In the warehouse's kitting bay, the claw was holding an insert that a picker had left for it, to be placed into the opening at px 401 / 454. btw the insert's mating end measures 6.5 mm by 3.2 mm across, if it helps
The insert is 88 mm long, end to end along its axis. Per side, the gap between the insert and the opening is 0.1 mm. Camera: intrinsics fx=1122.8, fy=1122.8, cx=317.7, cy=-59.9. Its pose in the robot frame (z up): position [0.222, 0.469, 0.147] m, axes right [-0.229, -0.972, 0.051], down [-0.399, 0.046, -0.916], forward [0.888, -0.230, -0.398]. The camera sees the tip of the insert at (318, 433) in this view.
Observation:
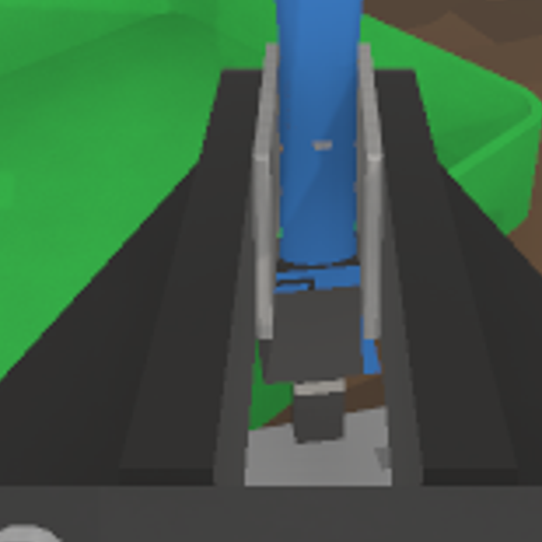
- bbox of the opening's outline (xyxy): [373, 439, 430, 469]
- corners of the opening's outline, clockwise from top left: (373, 448), (421, 439), (430, 460), (381, 469)
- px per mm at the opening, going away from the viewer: 6.1
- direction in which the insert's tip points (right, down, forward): [0.00, 0.96, 0.28]
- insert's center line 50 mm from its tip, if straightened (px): (340, 113)
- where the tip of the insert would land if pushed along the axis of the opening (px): (318, 435)
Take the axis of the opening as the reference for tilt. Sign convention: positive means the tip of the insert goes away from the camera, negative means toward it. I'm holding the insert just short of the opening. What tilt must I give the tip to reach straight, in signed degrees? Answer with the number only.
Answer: 6.8
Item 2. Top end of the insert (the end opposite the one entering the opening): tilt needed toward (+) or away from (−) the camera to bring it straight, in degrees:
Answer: 6.8°
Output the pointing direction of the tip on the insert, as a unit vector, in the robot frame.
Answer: [-0.13, -0.02, -0.99]
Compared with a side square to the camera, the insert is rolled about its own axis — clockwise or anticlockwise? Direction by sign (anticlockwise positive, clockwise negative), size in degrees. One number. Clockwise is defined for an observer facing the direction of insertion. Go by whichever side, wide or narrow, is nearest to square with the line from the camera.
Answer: 9.0
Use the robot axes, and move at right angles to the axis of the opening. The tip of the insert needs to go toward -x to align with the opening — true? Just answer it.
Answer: yes
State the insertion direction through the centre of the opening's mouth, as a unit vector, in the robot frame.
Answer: [0.00, 0.00, -1.00]
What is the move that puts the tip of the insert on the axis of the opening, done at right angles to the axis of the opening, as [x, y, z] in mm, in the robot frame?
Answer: [-5.0, -10.2, 0.0]
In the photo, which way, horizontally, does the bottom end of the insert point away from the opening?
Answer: Right
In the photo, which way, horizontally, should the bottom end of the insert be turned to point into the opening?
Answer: Left
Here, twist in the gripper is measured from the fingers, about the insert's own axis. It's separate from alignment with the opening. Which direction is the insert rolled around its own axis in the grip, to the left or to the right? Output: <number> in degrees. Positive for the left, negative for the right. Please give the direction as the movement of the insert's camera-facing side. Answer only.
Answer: -9.0
